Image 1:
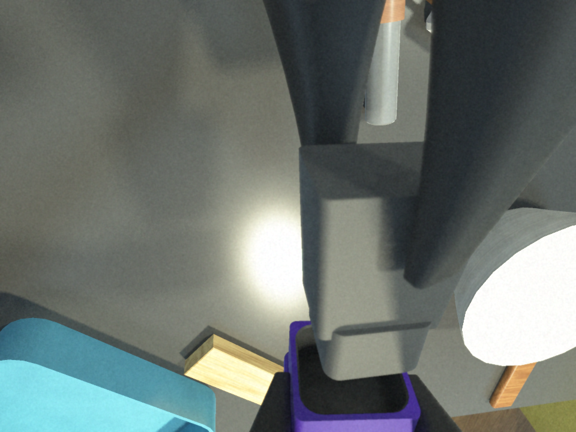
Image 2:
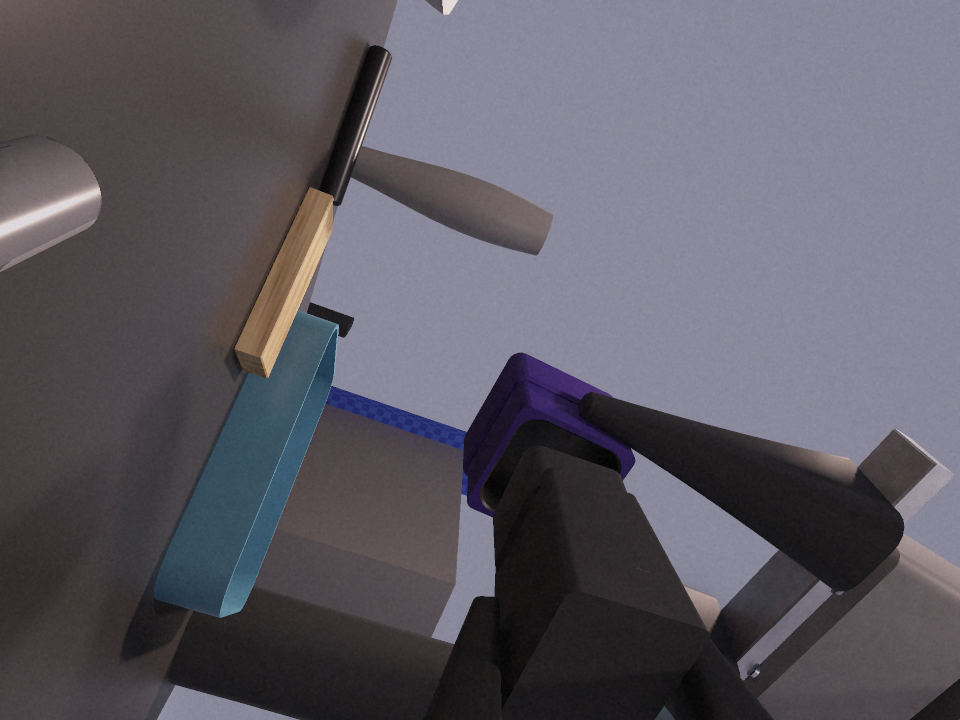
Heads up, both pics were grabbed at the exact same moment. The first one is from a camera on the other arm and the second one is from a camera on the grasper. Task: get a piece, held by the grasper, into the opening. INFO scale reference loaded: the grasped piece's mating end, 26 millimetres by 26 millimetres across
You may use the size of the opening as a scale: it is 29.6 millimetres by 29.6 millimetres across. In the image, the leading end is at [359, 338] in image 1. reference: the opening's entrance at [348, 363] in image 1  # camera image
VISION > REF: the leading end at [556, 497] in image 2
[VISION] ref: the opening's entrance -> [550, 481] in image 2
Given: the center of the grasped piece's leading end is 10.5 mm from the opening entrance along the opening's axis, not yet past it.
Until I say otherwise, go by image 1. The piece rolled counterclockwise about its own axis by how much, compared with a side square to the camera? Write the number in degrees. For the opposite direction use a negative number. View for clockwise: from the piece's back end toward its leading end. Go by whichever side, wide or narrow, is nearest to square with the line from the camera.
26

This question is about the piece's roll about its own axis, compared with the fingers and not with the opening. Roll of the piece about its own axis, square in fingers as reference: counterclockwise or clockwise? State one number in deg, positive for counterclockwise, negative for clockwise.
-20

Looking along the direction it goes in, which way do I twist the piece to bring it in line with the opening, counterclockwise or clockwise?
Twist it 6° clockwise.

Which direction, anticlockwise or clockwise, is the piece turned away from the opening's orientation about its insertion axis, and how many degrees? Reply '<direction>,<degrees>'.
anticlockwise,6

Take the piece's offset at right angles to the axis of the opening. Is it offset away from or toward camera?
Away

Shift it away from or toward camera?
Toward

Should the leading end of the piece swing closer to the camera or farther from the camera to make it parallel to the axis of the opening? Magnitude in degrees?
1° closer

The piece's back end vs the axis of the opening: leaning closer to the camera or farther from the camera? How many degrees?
1° closer

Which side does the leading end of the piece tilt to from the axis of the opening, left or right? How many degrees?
0°
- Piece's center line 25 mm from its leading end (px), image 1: [371, 272]
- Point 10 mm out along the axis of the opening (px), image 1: [352, 341]
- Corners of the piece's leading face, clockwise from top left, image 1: [308, 310], [384, 302], [418, 370], [327, 382]
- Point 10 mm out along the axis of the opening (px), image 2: [554, 504]
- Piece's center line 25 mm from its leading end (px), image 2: [570, 567]
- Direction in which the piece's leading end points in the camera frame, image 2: [-0.01, -0.38, 0.92]
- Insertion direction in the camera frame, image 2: [0.00, -0.38, 0.93]
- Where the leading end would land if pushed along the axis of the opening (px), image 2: [551, 474]
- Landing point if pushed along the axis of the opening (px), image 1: [354, 361]
